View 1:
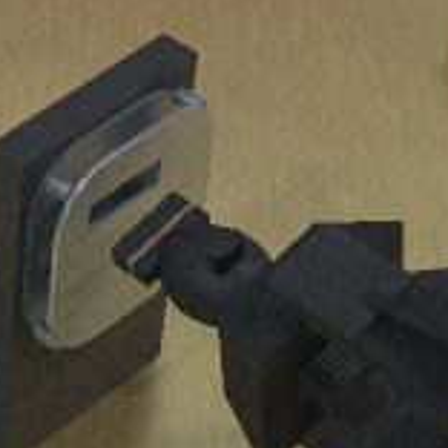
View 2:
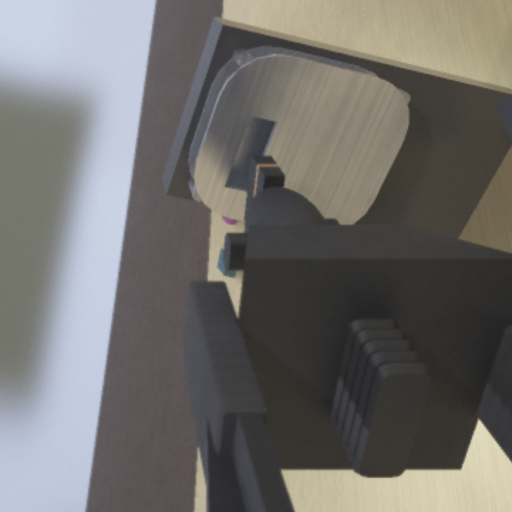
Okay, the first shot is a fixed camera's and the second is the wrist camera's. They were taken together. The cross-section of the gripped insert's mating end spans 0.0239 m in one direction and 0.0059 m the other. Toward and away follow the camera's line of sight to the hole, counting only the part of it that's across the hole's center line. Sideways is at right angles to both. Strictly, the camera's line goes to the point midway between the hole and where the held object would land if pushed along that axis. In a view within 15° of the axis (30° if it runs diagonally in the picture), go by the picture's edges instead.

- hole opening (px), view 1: (124, 195)
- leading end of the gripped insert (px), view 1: (142, 226)
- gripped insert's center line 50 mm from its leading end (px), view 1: (295, 326)
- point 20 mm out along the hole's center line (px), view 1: (183, 233)
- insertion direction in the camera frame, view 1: [-0.69, -0.51, 0.51]
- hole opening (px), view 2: (250, 155)
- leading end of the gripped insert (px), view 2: (256, 187)
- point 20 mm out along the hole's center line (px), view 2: (271, 189)
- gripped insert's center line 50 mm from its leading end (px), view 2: (332, 321)
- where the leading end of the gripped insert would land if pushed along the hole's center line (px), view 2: (245, 169)
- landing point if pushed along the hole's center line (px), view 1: (110, 205)
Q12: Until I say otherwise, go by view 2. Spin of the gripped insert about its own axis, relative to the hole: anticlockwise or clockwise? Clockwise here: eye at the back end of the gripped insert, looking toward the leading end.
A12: anticlockwise
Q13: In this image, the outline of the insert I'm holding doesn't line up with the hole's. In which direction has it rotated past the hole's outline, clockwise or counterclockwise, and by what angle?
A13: Counterclockwise, 13.7°.
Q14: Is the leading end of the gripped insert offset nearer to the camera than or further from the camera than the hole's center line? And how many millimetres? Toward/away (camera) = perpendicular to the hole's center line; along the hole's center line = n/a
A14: further, 4.0 mm
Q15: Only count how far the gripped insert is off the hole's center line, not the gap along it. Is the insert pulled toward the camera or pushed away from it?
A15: pushed
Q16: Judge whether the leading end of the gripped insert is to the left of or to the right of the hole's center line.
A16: left
